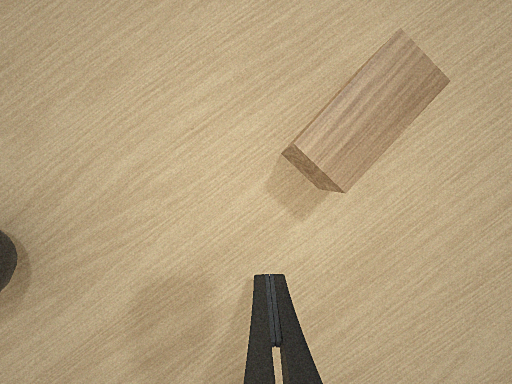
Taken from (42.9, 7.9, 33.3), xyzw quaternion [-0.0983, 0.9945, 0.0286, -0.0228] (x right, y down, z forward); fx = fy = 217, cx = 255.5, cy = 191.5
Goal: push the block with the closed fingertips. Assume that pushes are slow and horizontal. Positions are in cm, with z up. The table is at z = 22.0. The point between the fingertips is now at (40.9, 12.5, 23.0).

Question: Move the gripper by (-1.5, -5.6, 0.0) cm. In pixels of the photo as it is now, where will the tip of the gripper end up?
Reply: (322, 169)

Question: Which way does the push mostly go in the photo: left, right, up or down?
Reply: up

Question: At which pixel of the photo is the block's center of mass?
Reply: (352, 122)

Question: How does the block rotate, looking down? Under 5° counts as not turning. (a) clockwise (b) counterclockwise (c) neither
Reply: c
